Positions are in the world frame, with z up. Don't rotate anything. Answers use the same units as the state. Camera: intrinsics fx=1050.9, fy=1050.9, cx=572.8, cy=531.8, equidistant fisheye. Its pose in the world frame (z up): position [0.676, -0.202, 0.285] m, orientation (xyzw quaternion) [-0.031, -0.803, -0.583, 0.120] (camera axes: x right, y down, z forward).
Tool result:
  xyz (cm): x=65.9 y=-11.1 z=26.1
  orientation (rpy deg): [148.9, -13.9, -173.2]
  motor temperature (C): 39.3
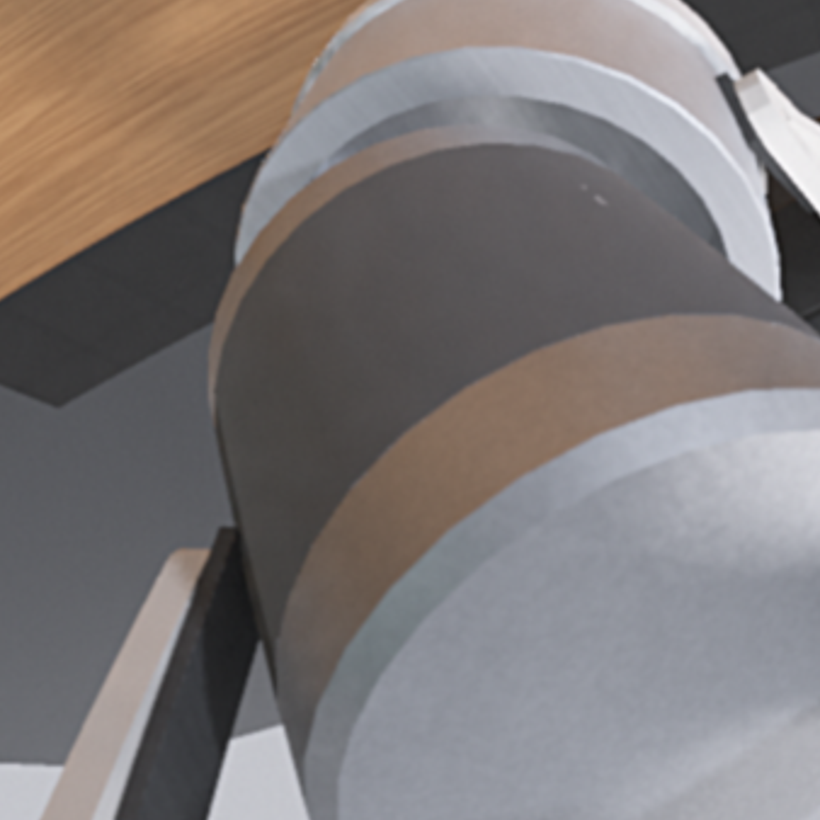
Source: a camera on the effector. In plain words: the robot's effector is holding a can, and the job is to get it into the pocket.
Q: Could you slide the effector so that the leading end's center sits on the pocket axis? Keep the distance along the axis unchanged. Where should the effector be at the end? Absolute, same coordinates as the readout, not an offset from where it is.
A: x=65.4 y=-11.0 z=26.3
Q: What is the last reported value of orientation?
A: [148.9, -13.9, -173.2]
